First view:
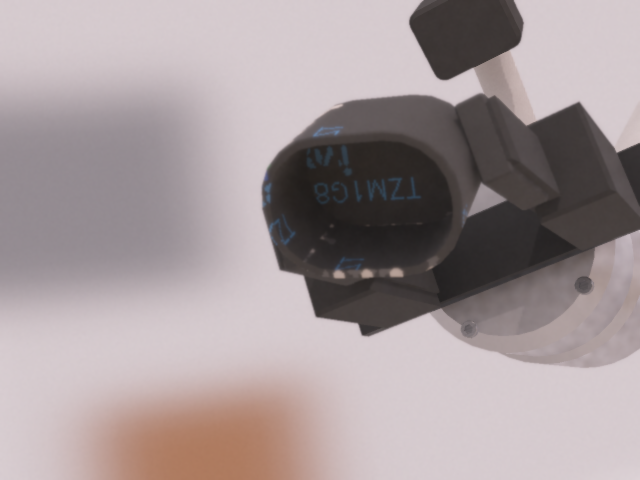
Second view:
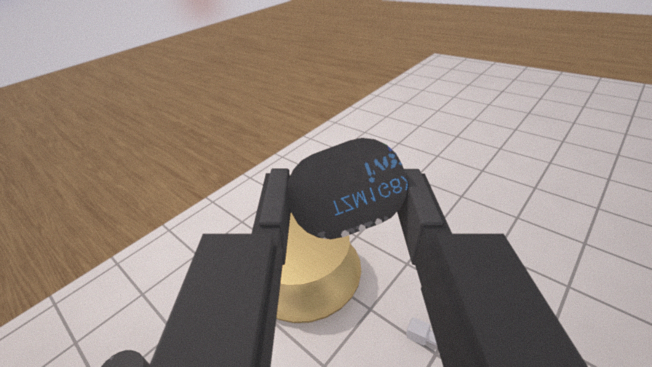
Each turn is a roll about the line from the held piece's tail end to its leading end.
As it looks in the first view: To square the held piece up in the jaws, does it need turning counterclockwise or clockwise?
Counterclockwise
